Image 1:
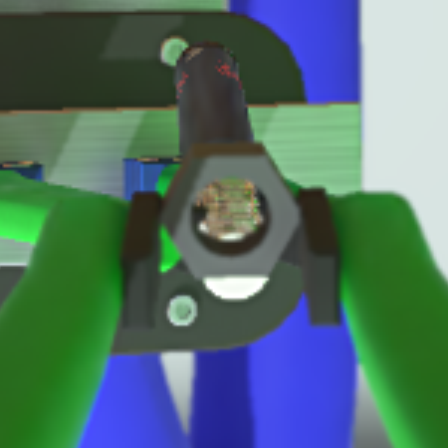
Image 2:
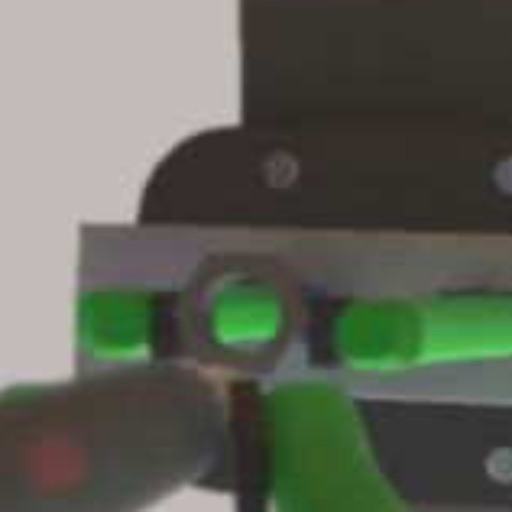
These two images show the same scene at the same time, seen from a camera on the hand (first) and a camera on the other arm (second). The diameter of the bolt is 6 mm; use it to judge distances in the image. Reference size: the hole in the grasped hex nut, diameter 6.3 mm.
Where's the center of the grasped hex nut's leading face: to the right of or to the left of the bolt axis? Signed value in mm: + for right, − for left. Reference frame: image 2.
1
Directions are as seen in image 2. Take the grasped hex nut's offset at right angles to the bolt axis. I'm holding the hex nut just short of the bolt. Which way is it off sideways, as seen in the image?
Right.
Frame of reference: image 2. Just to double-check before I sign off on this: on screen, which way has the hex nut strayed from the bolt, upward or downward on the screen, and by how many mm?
Upward, 7 mm
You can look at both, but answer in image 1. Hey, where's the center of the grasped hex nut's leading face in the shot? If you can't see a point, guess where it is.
(228, 200)
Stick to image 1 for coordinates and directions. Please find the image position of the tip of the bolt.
(235, 266)
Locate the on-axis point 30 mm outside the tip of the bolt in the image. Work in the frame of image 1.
(255, 400)
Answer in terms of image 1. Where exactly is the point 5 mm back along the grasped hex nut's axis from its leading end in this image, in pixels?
(230, 217)
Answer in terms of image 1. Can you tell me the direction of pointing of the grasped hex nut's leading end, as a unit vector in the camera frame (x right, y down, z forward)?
[-0.05, -0.14, 0.99]
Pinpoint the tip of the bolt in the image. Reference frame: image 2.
(218, 403)
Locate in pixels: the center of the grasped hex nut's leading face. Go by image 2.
(239, 313)
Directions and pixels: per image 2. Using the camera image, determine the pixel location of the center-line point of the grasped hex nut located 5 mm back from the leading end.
(247, 313)
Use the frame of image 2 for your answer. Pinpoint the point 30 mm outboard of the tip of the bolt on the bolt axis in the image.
(266, 385)
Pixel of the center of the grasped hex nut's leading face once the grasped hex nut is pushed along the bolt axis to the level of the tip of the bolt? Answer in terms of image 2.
(230, 314)
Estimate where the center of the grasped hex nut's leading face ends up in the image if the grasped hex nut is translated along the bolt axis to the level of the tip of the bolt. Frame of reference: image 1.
(225, 185)
